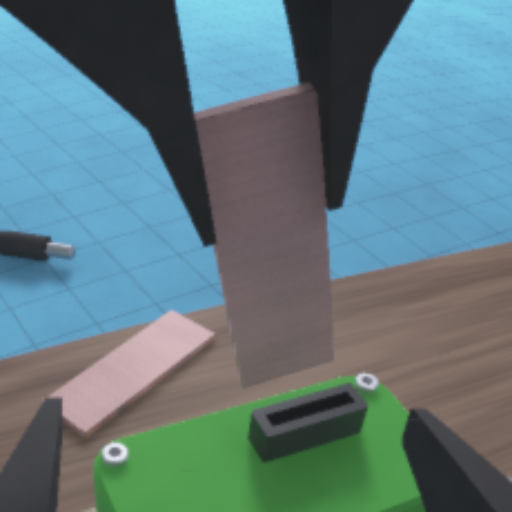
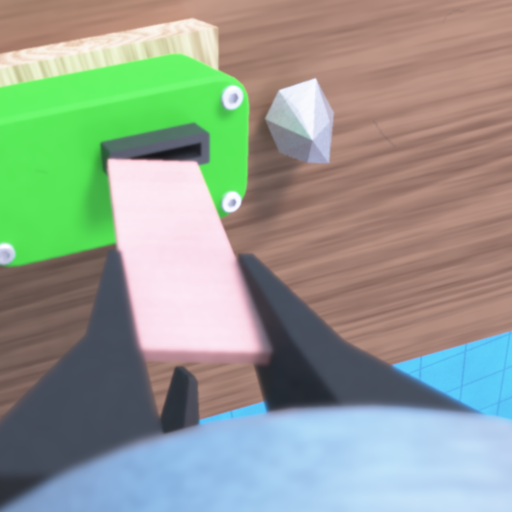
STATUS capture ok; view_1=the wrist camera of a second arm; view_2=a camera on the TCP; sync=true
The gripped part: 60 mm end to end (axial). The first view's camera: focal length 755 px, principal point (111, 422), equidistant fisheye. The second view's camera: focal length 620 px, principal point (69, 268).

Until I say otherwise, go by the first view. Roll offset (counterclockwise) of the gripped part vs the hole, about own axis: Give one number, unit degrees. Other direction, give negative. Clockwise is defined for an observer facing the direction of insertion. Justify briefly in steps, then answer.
Across its tip, its midline runs from (241, 385) to (331, 356)
Matched to the hole, that would run from (243, 390) to (328, 351)
So it's rolled about 9° clockwise
So: -9
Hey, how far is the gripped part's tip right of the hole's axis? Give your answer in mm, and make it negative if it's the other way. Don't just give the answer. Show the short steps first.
Tip at (286, 370), hole at (311, 408)
Gap along the axis ≈ 9.6 mm
Pushed straight in, it lands at (280, 405)
Its miss has a component of 30.5 px left
Scale that way ≈ 4.88 px/mm
Offset = 30.5 / 4.88 = 6.2 mm
So: -6.2
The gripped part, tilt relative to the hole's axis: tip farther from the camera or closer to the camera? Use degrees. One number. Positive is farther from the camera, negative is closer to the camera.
11
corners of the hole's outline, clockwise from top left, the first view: (264, 414), (347, 391), (355, 402), (272, 426)
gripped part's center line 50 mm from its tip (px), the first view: (259, 157)
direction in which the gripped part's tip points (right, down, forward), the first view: [0.25, 0.58, 0.78]
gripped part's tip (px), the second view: (151, 165)
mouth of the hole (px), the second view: (161, 158)
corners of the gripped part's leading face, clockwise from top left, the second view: (108, 159), (196, 161), (194, 172), (107, 169)
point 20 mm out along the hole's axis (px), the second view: (196, 190)
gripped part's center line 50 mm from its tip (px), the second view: (188, 310)
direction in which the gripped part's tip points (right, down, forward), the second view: [0.00, -0.56, 0.83]
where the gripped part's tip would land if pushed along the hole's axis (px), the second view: (137, 151)
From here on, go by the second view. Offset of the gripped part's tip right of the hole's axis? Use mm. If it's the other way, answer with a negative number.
-6.0
